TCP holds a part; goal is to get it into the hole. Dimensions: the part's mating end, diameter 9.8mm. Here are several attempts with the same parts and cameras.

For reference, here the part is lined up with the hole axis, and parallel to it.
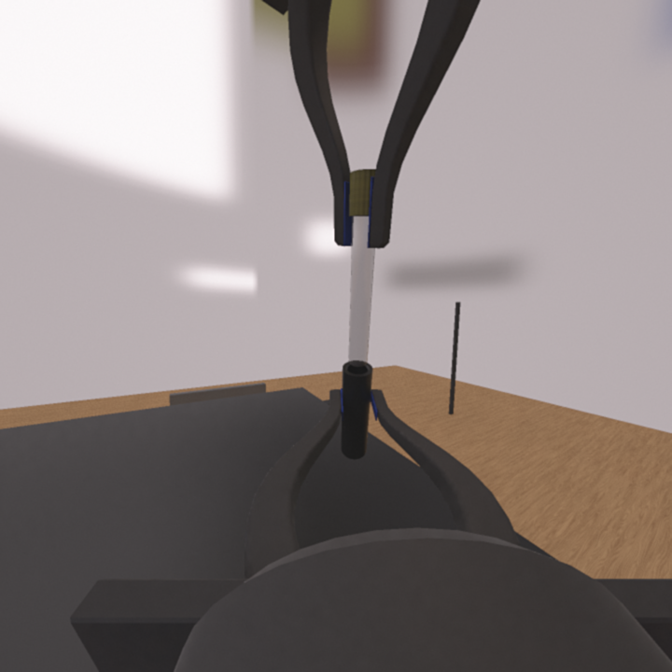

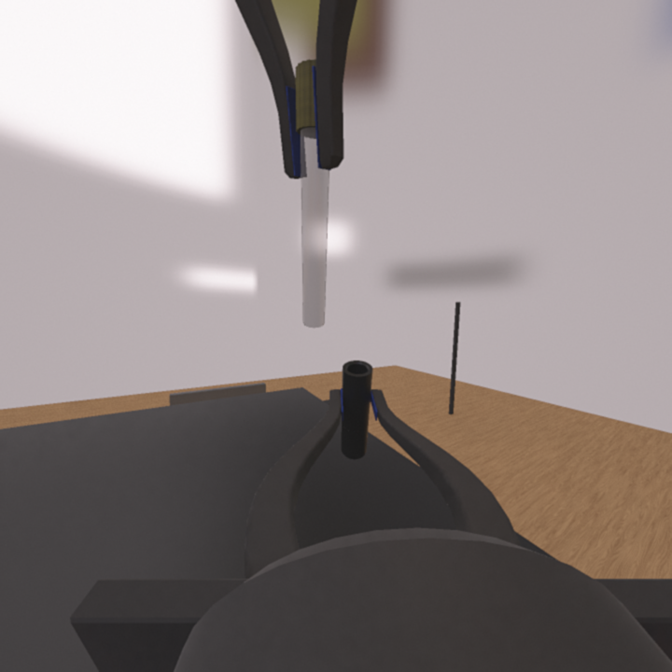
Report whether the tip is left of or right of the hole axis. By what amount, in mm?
21.3 mm left
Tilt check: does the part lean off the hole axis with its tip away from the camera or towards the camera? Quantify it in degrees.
1° away
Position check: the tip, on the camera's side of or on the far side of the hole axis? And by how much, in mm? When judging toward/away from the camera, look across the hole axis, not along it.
6.3 mm to the camera's side
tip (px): [313, 324]

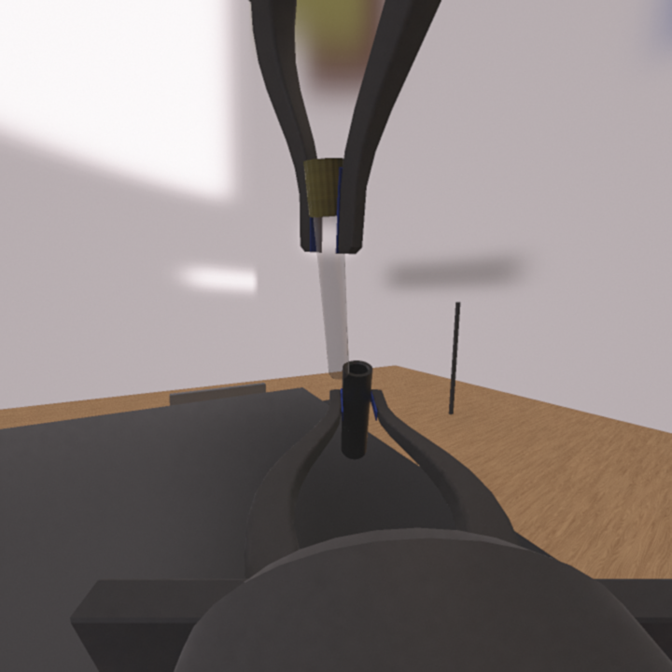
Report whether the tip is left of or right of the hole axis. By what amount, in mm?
9.2 mm left
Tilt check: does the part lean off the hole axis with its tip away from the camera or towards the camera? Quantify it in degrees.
7° away
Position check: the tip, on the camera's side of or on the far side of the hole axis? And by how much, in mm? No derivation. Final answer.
11.0 mm to the camera's side
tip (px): [339, 373]

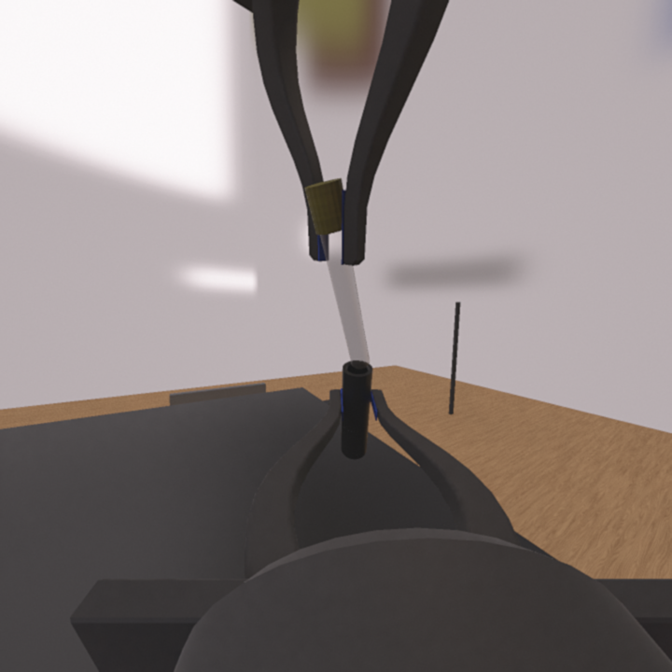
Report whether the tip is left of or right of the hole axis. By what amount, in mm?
1.6 mm right
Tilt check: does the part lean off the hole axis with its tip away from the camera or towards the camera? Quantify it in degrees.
14° away
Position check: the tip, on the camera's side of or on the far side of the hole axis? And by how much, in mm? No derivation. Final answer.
2.2 mm to the far side
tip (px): [360, 363]

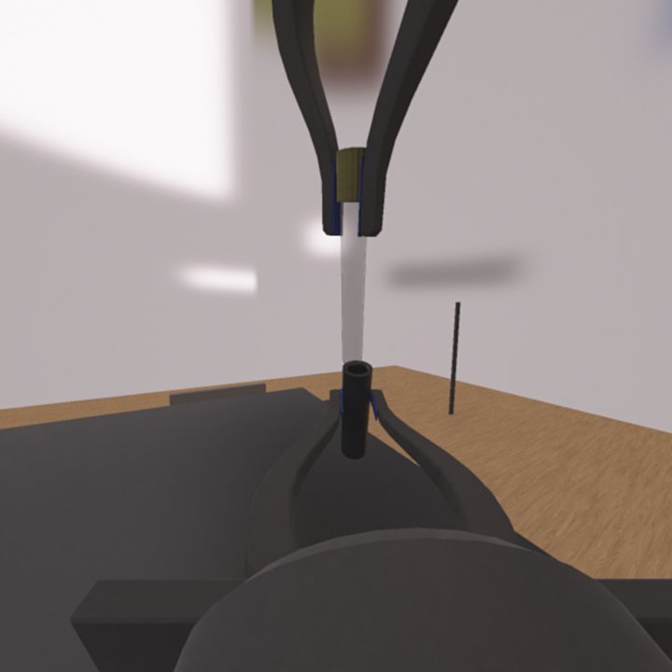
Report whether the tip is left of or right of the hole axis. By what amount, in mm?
2.9 mm left
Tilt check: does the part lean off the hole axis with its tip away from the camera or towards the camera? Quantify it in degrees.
2° away
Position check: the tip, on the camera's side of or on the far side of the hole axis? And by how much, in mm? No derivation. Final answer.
5.9 mm to the camera's side
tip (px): [352, 360]

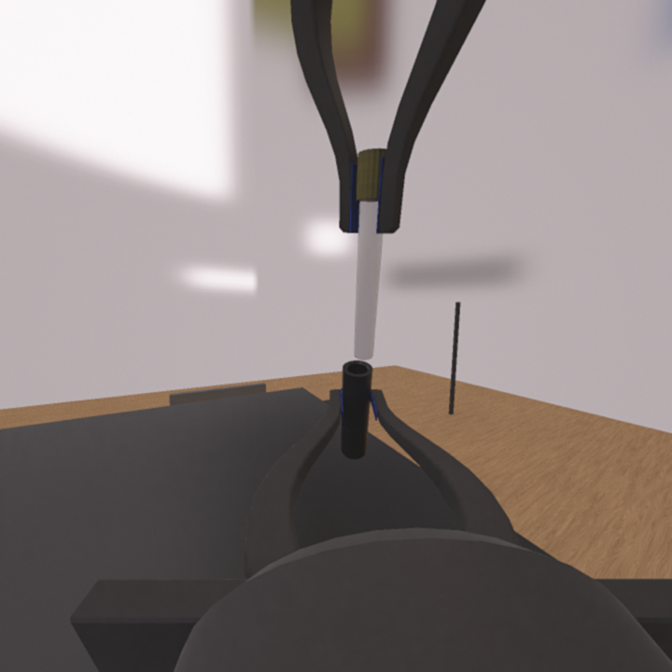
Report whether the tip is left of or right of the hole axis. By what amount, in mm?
2.6 mm right
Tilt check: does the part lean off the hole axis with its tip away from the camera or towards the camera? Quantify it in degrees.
0°
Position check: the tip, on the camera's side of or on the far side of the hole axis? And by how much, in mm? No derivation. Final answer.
2.0 mm to the camera's side
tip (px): [363, 355]
